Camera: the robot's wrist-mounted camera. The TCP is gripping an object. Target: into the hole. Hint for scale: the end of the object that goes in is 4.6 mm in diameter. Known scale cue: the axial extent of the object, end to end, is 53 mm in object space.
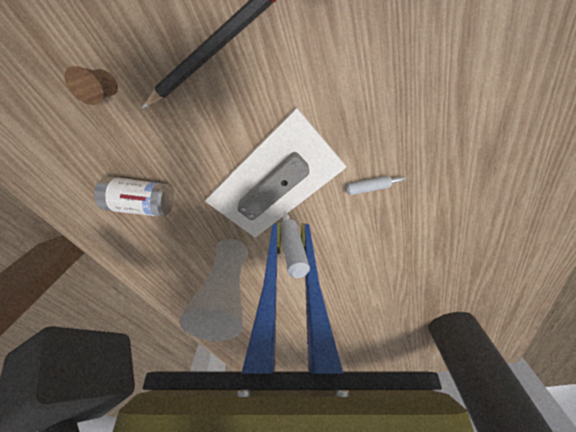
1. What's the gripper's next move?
Tilt the object's rear end 9° left, pivoting on its tip. Shift the object 0.8 mm left and 0.7 mm away from the camera. Then guide it straight in.
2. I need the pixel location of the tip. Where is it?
[284, 211]
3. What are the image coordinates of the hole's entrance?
[284, 183]
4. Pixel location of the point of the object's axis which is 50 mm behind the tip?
[298, 268]
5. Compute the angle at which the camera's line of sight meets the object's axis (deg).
36°
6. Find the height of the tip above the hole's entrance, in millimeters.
41.9 mm
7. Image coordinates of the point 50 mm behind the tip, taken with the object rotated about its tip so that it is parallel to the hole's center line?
[283, 268]
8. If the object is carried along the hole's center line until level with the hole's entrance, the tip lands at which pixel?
[285, 182]
